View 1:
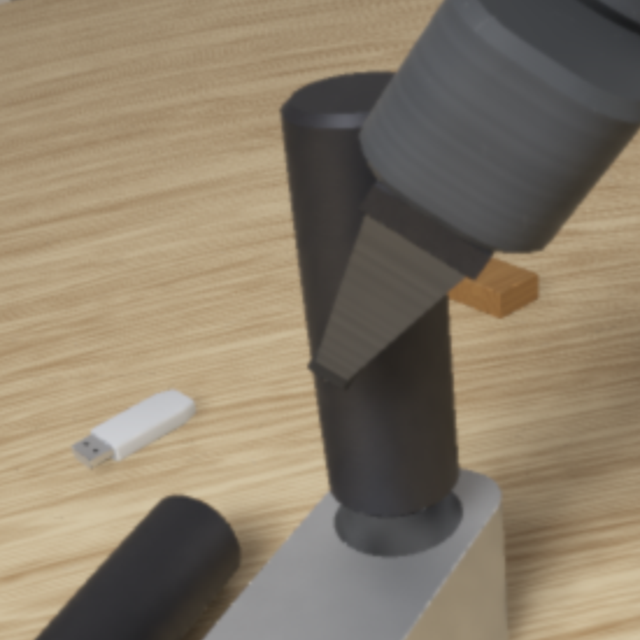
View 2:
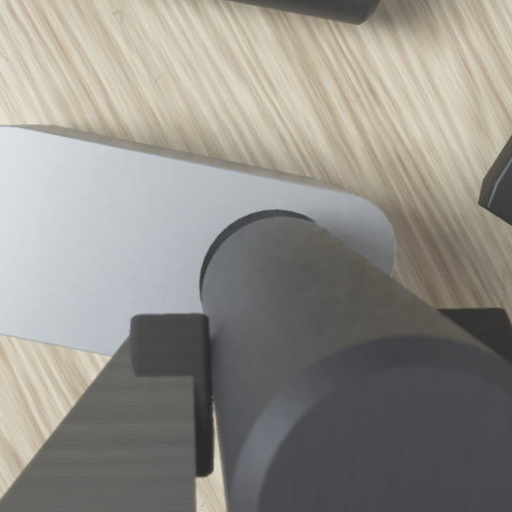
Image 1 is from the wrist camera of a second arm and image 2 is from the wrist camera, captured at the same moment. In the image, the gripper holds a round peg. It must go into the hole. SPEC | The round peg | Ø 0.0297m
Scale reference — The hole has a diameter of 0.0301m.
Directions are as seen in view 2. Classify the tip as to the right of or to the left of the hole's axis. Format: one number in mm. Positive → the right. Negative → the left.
0
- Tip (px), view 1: (394, 483)
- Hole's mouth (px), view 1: (398, 515)
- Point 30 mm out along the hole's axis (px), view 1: (386, 406)
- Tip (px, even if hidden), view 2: (280, 294)
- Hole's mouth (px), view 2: (275, 285)
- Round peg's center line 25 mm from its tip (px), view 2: (299, 326)
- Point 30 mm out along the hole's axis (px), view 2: (295, 320)
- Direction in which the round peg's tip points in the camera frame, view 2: [-0.02, -0.02, 1.00]
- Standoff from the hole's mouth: 9 mm
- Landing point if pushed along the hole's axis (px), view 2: (275, 285)
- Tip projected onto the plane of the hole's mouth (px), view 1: (398, 515)

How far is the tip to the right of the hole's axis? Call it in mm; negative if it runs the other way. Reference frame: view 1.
0
